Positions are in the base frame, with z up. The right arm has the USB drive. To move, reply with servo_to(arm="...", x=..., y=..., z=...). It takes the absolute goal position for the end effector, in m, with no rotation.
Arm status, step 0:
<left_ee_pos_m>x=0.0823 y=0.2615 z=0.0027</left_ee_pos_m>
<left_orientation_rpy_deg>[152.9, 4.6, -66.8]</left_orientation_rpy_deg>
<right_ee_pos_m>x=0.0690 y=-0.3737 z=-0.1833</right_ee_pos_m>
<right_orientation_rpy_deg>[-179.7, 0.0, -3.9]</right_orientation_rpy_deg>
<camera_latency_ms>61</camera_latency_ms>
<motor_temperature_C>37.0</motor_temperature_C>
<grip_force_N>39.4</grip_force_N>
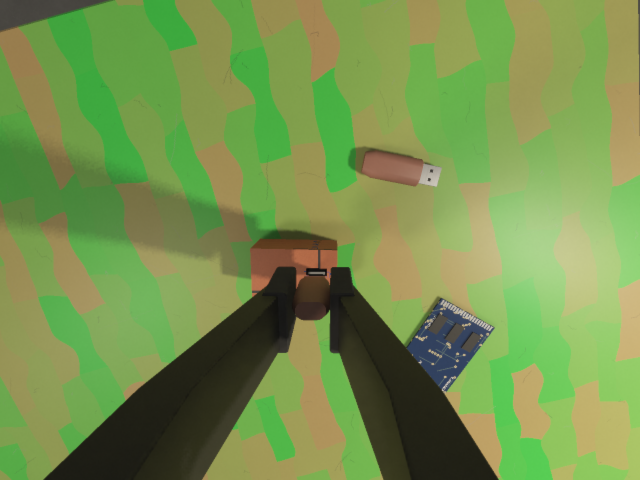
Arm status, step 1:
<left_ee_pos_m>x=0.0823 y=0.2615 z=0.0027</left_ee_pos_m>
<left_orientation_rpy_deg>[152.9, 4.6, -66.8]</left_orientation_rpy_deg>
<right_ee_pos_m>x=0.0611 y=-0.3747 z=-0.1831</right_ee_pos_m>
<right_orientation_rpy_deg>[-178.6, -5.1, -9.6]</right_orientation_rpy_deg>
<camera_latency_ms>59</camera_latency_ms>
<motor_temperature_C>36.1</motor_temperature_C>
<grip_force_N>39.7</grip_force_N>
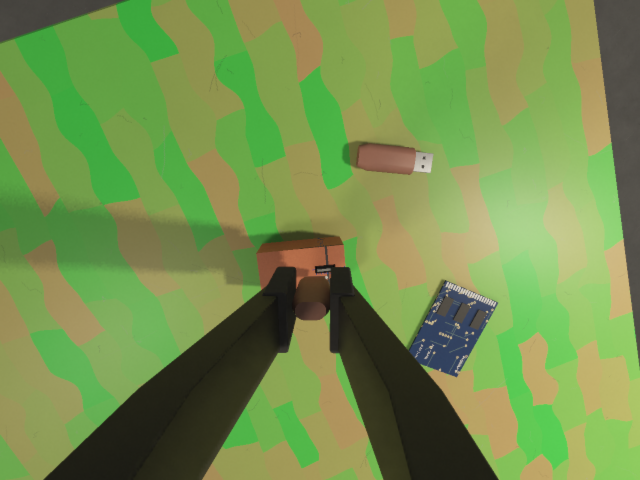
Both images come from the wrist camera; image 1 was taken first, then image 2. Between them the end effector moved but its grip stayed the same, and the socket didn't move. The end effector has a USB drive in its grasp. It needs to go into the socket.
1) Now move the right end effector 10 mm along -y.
servo_to(arm="right", x=0.0611, y=-0.3847, z=-0.1831)
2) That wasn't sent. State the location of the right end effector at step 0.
x=0.0690 y=-0.3737 z=-0.1833
